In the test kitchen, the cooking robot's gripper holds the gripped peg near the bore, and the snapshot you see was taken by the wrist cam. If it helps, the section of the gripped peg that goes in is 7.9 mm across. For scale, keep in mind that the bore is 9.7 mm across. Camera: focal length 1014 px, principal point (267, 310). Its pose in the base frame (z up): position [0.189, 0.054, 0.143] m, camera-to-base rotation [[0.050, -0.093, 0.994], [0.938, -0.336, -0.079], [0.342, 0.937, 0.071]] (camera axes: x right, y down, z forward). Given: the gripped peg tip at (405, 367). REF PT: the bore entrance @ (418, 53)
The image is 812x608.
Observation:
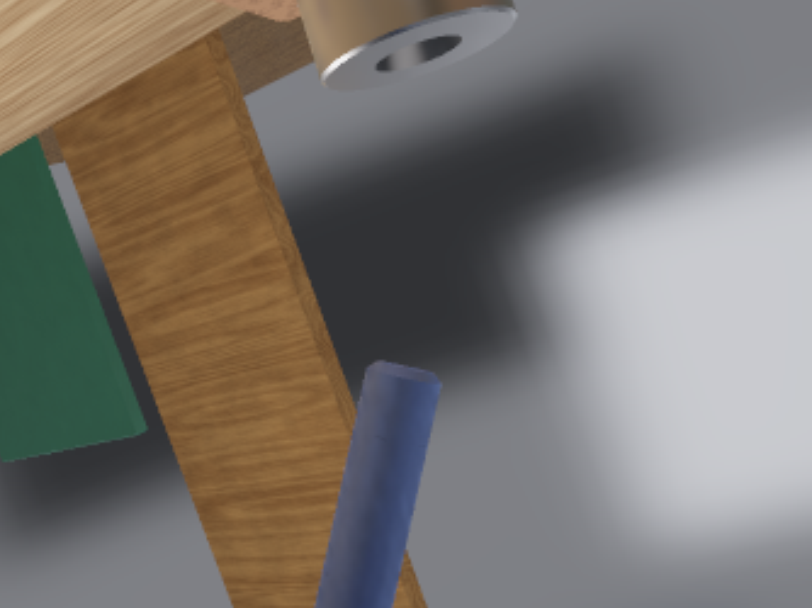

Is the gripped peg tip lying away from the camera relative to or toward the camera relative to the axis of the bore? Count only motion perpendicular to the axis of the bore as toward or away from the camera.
Toward

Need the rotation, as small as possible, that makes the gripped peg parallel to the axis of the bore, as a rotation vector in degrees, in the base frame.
[-28, -1, -3]

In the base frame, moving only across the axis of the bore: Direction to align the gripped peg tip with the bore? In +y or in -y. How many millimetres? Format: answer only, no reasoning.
+y, 11.0 mm

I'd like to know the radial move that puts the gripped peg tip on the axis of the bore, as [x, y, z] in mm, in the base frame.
[4.3, 11.0, 1.1]
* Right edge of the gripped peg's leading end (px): (434, 373)
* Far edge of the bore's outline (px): (419, 64)
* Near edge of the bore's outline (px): (417, 42)
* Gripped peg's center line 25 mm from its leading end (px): (354, 602)
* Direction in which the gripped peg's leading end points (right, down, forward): [0.21, -0.98, -0.02]
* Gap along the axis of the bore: 31.8 mm
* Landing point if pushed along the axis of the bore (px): (318, 74)
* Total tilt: 29°
